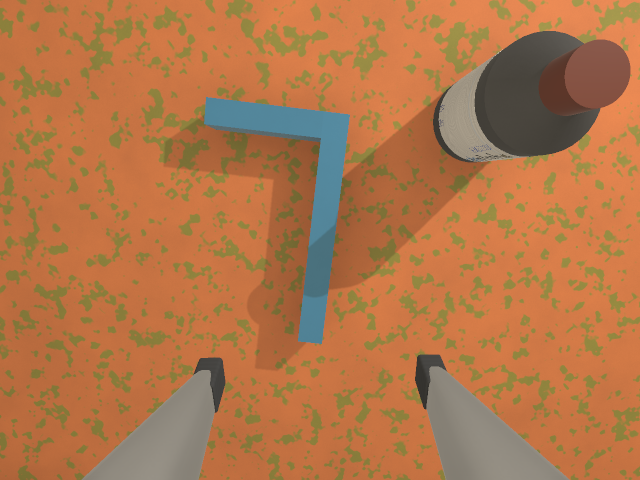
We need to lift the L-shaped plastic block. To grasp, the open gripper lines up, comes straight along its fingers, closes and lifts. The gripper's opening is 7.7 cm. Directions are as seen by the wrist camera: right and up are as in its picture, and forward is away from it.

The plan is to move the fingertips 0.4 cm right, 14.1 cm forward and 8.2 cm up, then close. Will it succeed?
Yes

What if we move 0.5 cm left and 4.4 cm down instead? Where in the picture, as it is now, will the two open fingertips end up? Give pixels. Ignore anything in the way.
(212, 479) and (404, 475)

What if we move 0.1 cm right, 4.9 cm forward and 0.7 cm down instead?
(247, 353) and (394, 351)

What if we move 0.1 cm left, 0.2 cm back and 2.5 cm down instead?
(221, 435) and (414, 432)

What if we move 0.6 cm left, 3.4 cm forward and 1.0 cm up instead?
(228, 327) and (387, 325)

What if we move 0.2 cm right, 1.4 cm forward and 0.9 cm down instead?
(237, 382) and (414, 379)

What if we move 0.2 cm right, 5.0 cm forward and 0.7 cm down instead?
(250, 353) and (397, 351)

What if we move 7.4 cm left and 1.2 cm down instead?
(40, 401) and (231, 398)
